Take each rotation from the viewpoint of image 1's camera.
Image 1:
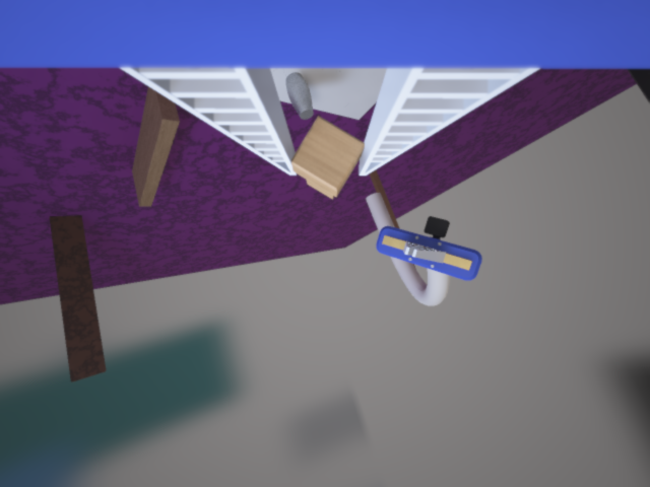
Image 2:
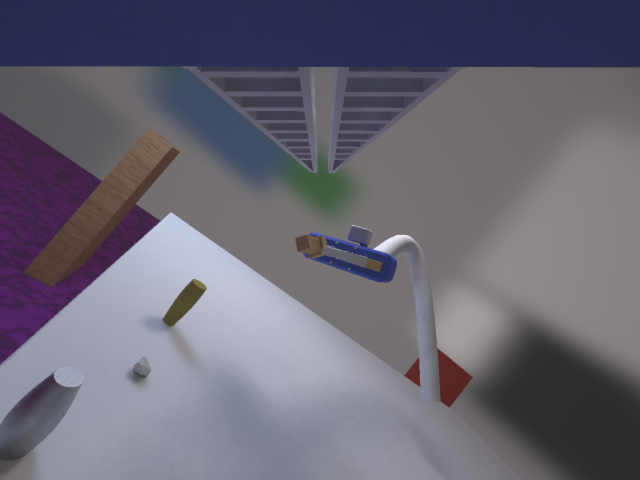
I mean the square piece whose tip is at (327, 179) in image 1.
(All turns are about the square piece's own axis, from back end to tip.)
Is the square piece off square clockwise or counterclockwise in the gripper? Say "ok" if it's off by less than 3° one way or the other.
Clockwise
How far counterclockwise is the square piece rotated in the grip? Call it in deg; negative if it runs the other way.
-31
